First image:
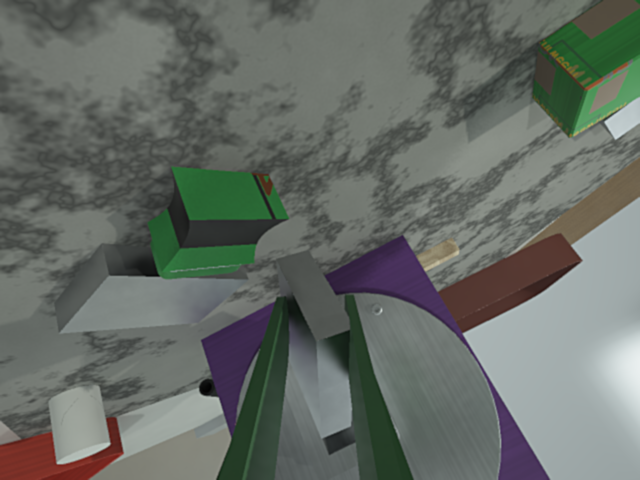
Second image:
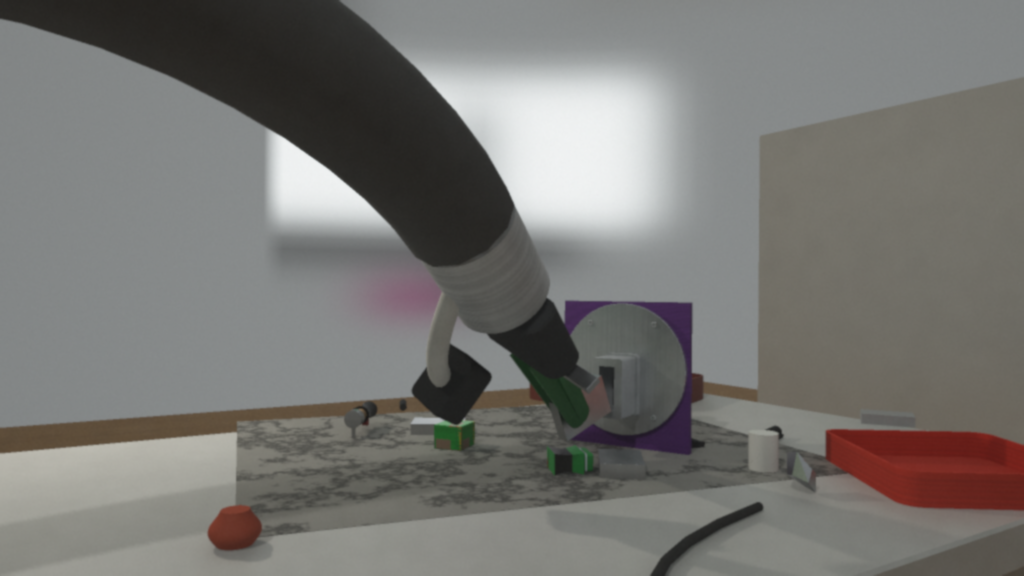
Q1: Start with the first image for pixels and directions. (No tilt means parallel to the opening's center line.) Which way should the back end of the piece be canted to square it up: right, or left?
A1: It should be canted left.
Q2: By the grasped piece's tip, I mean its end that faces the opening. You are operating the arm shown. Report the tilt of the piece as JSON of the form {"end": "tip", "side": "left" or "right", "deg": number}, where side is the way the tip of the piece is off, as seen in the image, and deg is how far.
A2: {"end": "tip", "side": "left", "deg": 10}
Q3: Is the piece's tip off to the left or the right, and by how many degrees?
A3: The left, 10°
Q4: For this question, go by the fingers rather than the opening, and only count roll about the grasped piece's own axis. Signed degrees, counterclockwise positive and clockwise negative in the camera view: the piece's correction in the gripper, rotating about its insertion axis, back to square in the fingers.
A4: -21°
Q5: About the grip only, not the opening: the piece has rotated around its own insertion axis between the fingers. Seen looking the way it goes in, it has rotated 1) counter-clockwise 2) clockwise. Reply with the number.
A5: 1
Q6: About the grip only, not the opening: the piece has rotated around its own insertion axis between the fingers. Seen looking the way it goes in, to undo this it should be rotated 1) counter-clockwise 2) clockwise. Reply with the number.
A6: 2
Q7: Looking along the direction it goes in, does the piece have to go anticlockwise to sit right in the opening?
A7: No
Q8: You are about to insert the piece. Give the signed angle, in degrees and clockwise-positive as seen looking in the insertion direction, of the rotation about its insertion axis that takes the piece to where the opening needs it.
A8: +2°
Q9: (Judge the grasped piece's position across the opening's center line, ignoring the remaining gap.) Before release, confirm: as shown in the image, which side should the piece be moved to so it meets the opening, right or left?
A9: Right
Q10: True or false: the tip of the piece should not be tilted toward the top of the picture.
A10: False
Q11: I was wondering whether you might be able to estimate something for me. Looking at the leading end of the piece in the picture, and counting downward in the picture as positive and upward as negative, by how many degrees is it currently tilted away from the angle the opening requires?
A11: +31°
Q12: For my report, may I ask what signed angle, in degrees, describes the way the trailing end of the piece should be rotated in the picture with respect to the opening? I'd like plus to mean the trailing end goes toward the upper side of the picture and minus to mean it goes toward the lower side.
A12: -31°
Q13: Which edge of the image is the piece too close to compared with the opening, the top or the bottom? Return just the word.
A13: top
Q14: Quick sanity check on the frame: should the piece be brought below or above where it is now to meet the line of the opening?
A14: Below
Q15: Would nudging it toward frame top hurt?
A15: Yes
